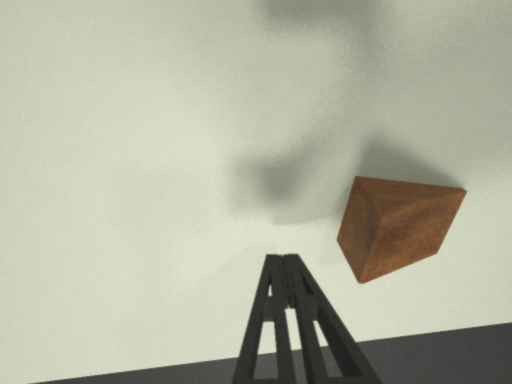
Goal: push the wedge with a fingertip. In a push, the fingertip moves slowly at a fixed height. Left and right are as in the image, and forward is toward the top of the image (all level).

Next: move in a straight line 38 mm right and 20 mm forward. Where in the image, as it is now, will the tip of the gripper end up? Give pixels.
[389, 212]

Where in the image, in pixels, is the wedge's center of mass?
[393, 225]

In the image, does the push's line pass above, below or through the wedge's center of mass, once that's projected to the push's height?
Above it

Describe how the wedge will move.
It slides, and turns clockwise by about 25° (seen from above).

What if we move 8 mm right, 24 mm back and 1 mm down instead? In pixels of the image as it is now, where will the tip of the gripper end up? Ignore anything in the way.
[298, 302]

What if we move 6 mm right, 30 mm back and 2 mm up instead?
[293, 320]

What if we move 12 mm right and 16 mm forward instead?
[316, 222]

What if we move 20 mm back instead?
[280, 298]

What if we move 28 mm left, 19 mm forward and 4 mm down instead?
[209, 210]
